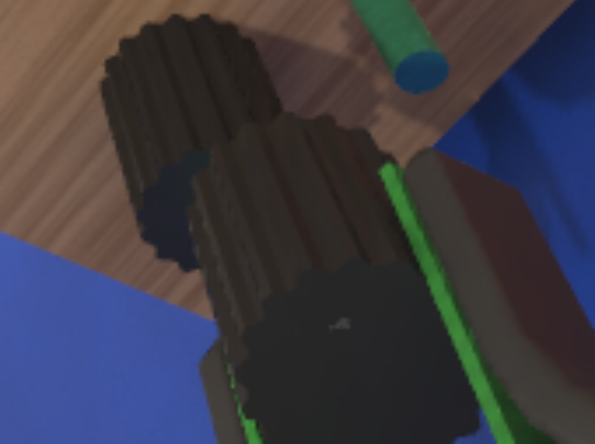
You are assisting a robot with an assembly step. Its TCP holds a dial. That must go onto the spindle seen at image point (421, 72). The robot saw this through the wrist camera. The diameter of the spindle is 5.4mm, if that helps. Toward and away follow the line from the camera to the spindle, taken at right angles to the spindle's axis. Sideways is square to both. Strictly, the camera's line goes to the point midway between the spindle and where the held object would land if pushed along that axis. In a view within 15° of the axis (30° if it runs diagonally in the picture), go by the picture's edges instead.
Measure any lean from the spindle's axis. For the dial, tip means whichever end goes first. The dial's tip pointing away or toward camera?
away
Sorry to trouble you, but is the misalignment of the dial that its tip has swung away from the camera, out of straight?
Yes
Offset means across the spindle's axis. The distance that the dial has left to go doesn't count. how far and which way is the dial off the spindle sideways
16.2 mm left
